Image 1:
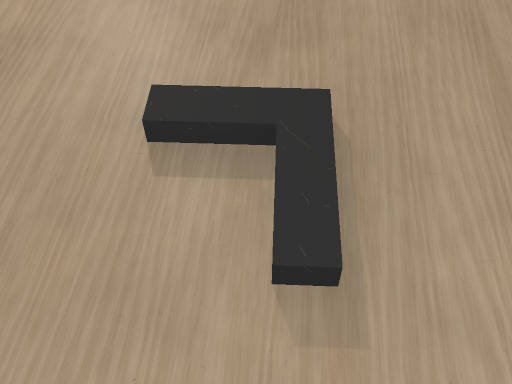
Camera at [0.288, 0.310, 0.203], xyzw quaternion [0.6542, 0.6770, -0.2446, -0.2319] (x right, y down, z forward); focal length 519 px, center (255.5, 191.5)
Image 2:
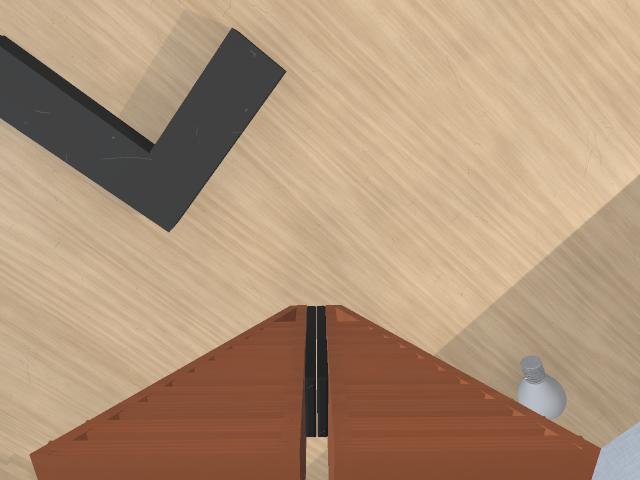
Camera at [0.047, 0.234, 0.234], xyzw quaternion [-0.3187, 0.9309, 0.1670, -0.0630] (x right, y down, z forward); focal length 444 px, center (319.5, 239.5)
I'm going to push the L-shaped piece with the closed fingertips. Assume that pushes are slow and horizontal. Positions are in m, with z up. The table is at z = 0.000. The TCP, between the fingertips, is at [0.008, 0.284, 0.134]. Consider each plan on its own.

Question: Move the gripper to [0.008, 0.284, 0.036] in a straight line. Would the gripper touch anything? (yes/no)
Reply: no

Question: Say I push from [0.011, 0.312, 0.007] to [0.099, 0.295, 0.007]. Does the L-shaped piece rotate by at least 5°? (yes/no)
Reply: yes

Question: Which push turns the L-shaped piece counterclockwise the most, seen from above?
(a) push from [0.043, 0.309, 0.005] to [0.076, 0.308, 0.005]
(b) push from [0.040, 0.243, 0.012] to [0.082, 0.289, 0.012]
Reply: (b)

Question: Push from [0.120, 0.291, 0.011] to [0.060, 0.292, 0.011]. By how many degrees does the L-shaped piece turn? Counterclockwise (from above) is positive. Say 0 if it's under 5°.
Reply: -17

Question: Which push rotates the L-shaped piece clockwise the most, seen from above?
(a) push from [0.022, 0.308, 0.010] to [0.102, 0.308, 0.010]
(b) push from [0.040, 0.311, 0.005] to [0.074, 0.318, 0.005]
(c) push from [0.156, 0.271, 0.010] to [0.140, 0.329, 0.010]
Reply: (b)

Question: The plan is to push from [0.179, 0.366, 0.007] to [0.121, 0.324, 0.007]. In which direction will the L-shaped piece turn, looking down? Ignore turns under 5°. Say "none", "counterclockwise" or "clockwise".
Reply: clockwise

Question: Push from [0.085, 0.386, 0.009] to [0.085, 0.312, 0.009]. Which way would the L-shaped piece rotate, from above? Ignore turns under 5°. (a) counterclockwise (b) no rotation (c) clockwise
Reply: a

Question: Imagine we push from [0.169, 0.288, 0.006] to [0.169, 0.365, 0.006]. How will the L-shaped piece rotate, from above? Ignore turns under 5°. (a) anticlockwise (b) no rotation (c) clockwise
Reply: a

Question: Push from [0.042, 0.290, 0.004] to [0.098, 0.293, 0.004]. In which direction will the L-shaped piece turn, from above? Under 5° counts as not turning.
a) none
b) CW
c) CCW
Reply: c
